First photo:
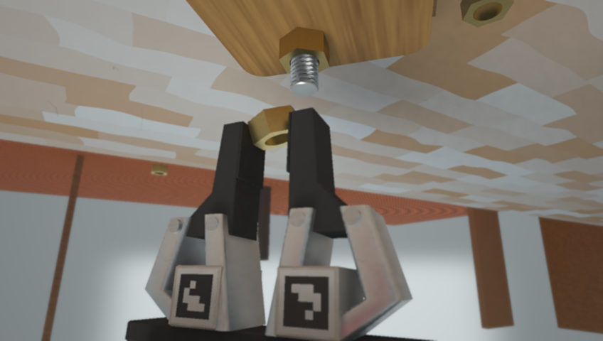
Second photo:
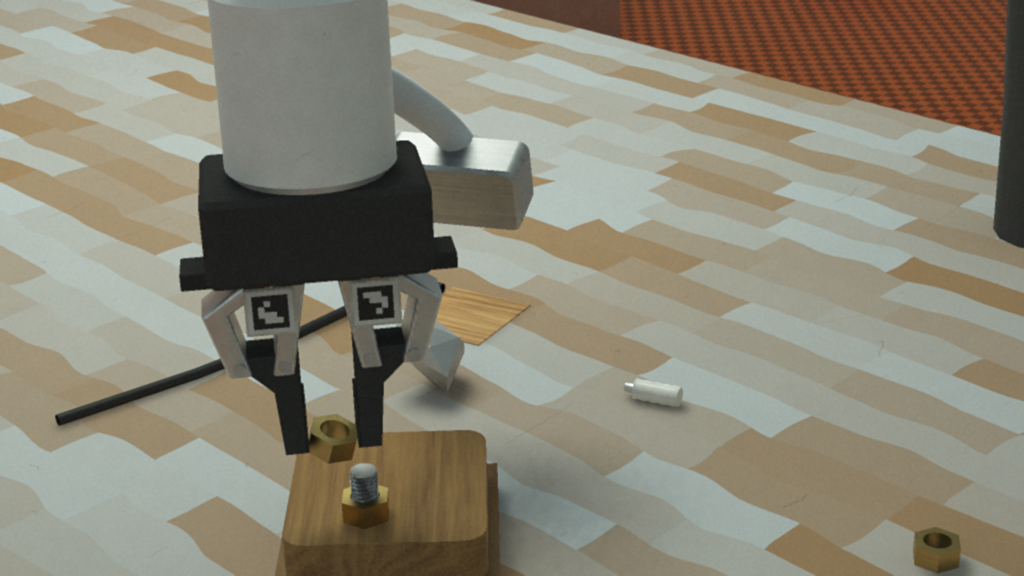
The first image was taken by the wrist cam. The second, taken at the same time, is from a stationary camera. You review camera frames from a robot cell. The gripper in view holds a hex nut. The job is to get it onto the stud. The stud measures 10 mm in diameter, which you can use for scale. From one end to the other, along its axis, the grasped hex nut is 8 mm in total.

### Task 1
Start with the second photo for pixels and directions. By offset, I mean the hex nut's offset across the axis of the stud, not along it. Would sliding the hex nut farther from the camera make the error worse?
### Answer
Yes
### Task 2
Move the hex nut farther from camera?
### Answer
No
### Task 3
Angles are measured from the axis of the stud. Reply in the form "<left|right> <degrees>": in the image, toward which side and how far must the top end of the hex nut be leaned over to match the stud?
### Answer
left 14
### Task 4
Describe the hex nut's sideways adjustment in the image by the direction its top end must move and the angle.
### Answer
Left, 14°
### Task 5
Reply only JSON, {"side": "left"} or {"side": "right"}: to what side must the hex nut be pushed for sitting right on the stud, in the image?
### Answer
{"side": "right"}
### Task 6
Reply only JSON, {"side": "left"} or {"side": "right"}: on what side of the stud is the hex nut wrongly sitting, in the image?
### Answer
{"side": "left"}
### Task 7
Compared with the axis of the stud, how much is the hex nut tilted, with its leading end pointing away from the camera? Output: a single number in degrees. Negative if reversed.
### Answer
+9
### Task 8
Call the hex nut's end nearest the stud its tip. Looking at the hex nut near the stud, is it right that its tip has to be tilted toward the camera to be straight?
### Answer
Yes
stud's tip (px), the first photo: (304, 90)
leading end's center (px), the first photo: (273, 117)
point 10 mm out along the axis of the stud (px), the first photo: (304, 116)
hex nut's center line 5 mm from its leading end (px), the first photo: (277, 130)
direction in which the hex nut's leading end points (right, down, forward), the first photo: [-0.28, -0.94, 0.22]
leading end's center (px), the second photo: (330, 448)
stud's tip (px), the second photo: (363, 469)
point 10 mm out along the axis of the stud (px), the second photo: (361, 445)
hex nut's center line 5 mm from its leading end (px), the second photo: (333, 437)
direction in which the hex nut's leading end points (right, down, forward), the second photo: [-0.24, 0.82, 0.52]
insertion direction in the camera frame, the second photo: [0.02, 0.91, 0.42]
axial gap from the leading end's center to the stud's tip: 9.0 mm
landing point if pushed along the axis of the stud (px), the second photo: (332, 470)
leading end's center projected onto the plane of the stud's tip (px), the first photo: (274, 93)
